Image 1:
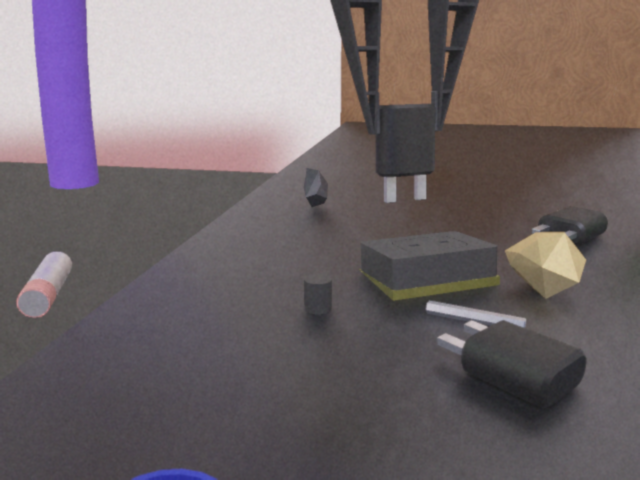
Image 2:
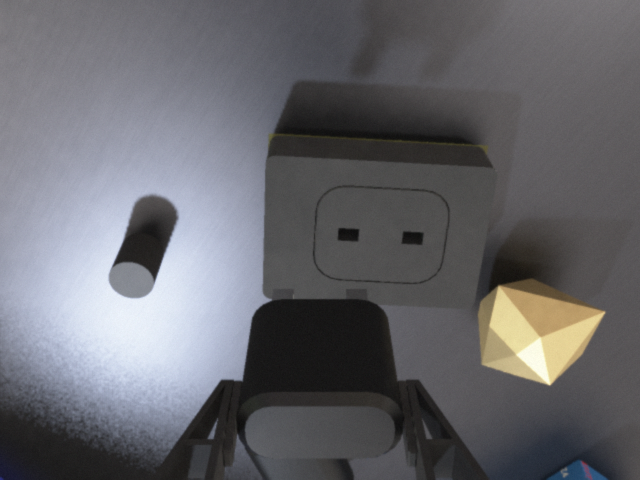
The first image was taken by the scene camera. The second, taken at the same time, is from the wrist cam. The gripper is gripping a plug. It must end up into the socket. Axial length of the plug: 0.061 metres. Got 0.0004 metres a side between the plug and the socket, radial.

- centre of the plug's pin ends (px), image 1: (405, 200)
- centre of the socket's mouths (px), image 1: (429, 243)
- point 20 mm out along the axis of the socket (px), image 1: (429, 214)
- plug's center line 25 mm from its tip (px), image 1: (405, 161)
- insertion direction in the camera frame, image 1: [0.04, 0.98, 0.22]
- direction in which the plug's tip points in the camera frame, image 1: [0.03, 0.98, 0.21]
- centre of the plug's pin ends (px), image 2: (320, 294)
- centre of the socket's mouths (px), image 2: (380, 236)
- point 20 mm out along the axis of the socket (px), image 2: (384, 265)
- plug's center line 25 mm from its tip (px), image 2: (320, 342)
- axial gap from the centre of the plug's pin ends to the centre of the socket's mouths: 31.3 mm
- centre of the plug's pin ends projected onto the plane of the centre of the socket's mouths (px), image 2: (320, 246)
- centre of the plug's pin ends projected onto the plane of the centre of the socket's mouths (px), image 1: (405, 248)
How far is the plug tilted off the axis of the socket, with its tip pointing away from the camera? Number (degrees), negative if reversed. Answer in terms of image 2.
0
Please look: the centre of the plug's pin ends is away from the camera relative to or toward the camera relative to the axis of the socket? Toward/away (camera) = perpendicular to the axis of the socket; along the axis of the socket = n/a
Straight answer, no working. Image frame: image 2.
away
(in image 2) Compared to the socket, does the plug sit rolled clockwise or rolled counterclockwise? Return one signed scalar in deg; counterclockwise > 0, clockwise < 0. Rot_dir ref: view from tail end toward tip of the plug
3
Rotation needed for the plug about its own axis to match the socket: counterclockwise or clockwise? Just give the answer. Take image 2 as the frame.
clockwise
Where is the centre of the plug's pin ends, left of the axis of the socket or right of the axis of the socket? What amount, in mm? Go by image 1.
15.6 mm left
